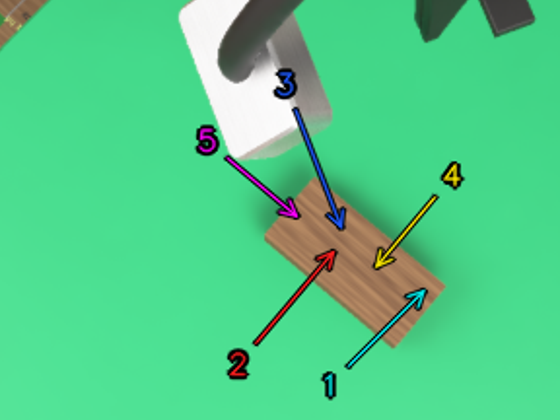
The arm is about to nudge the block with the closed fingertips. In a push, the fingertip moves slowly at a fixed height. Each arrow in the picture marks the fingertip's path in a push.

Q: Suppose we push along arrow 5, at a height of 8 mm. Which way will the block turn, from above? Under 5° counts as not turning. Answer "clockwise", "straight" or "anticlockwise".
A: straight
